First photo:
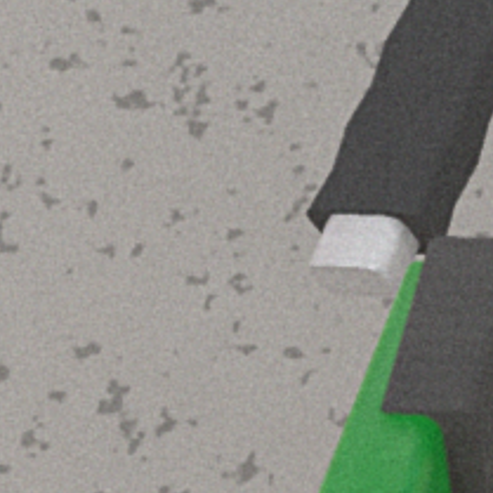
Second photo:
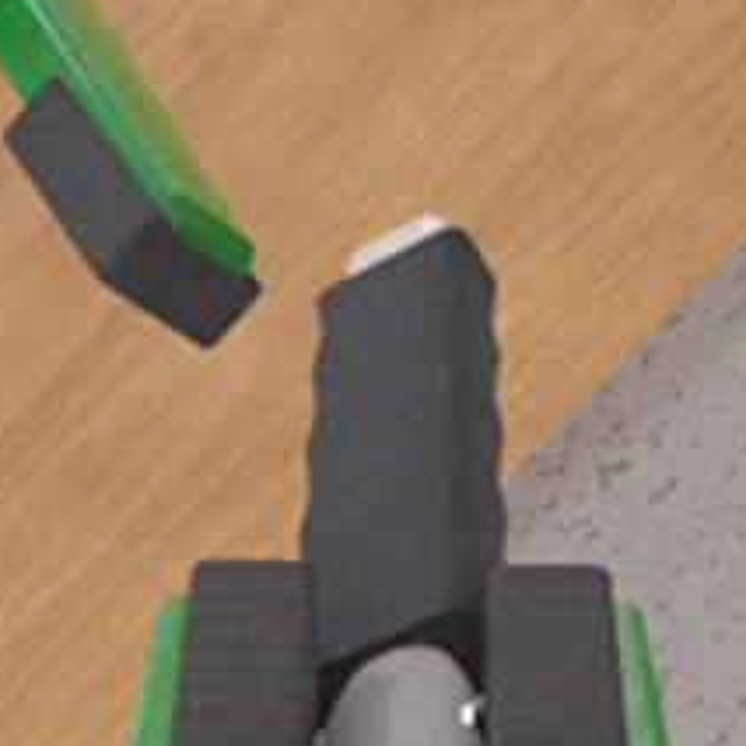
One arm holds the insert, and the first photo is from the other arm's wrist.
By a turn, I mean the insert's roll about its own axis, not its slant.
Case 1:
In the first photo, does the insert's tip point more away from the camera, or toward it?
Toward
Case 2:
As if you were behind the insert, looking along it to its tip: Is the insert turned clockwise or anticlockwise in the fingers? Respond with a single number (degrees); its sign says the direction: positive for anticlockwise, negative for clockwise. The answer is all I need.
+30.8
